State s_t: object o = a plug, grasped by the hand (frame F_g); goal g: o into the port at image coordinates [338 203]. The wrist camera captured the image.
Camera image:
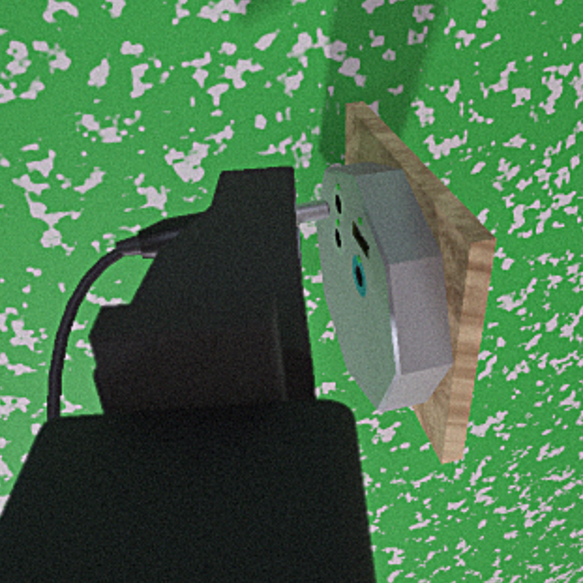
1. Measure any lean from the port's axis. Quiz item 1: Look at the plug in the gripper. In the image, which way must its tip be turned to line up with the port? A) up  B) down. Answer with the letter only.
B
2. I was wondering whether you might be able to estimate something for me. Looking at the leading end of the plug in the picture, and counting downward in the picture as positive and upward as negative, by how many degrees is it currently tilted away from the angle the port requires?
-2°
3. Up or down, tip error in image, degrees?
Up 2°
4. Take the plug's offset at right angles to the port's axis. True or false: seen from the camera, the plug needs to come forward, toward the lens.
False
